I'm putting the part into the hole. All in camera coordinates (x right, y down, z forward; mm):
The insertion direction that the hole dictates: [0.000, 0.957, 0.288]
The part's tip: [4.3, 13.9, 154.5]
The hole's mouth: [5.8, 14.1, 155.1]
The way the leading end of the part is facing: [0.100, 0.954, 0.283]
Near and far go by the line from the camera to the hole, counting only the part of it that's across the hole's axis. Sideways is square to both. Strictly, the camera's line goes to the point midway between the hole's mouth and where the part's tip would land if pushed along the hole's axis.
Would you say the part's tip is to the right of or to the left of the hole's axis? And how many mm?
Left, 1.5 mm

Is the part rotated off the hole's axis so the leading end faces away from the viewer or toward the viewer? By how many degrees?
Toward, 0.1°

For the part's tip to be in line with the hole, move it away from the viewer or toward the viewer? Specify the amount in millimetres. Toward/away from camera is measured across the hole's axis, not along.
Away, 0.6 mm

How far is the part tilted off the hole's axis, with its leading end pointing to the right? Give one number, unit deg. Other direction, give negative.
5.7
